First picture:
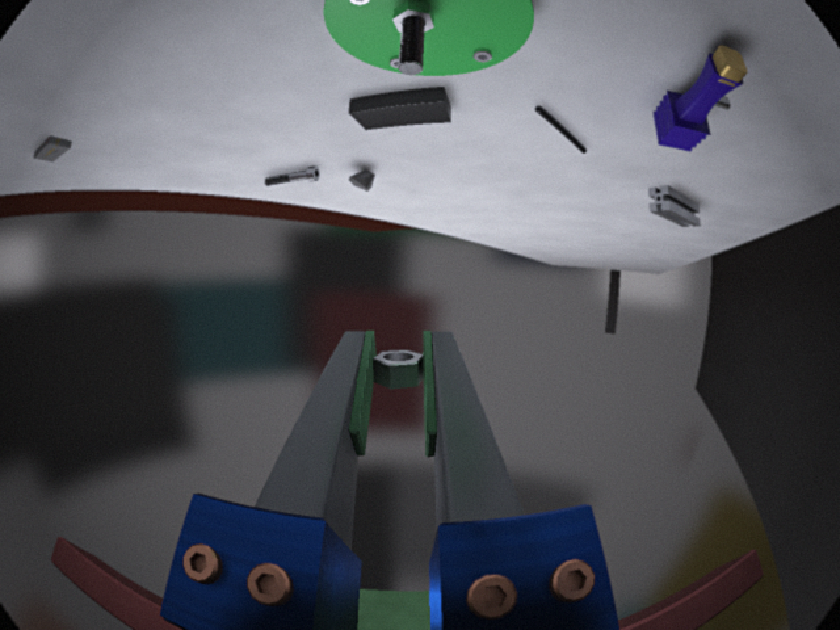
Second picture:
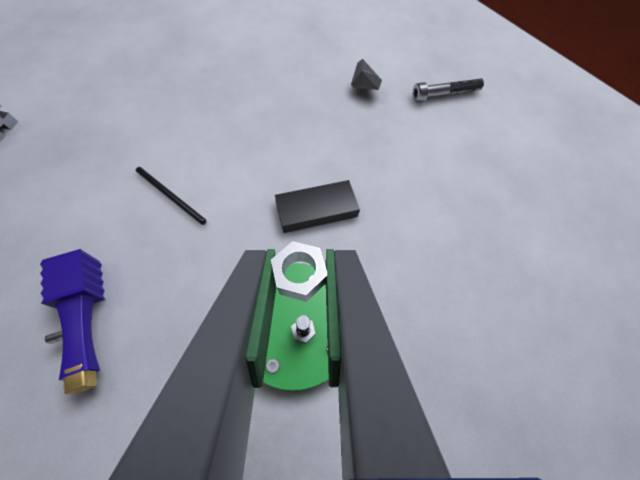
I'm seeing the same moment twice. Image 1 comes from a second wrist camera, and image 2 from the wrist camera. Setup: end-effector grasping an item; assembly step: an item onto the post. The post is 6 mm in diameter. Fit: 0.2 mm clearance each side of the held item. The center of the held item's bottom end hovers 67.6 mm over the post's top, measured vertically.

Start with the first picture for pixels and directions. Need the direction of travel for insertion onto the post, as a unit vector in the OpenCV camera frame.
[0.04, -0.99, -0.15]
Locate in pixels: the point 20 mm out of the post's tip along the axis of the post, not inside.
(406,137)
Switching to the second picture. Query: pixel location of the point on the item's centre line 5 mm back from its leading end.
(298,267)
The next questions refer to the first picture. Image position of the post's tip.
(410,69)
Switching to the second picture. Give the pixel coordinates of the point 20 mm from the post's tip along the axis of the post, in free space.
(302,311)
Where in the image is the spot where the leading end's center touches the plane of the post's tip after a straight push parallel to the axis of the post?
(302,331)
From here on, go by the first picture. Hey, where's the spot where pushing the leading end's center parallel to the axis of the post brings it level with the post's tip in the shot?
(411,61)
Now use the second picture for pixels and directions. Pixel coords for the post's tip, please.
(303,322)
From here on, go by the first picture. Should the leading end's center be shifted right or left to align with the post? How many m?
left, 0.0001 m
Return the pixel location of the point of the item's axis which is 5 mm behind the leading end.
(398,379)
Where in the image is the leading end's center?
(398,356)
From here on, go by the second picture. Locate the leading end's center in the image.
(300,276)
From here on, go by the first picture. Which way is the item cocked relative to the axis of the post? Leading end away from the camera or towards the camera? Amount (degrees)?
towards, 1°
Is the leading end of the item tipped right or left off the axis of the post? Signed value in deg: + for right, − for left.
-2
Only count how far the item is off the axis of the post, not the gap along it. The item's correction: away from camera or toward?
Away from the camera.
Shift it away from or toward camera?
Away
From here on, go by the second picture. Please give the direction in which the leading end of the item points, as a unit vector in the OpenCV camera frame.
[-0.01, 0.44, 0.90]
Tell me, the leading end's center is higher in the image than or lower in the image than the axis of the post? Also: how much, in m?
lower, 0.0034 m
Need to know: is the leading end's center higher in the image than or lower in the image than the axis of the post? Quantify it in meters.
lower, 0.0034 m
